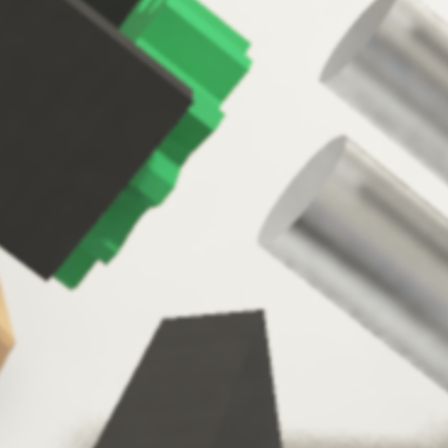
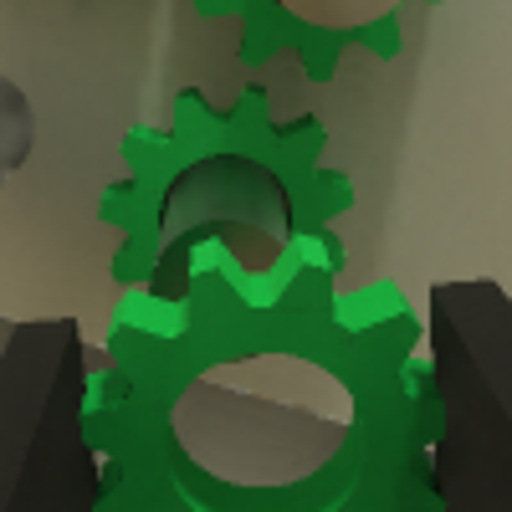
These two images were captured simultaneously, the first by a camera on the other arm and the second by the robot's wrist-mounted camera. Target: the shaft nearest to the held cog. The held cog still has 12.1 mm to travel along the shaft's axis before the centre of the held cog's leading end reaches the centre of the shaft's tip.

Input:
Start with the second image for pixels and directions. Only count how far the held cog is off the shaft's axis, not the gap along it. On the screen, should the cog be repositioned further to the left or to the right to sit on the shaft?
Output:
It should be repositioned further to the left.
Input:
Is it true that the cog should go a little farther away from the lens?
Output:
No
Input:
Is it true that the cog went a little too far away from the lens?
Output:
Yes
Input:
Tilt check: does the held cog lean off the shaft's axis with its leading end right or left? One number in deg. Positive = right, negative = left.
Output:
-1
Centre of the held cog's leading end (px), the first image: (157,166)
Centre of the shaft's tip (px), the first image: (301,190)
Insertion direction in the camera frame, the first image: [0.77, 0.58, 0.27]
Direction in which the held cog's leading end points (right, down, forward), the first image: [0.77, 0.58, 0.28]
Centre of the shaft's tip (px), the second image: (223,293)
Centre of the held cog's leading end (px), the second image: (260,403)
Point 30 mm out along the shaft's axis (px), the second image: (220,413)
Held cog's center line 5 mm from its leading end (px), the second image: (262,426)
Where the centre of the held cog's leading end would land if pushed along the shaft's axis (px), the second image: (257,357)
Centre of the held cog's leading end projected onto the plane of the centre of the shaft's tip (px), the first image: (260,247)
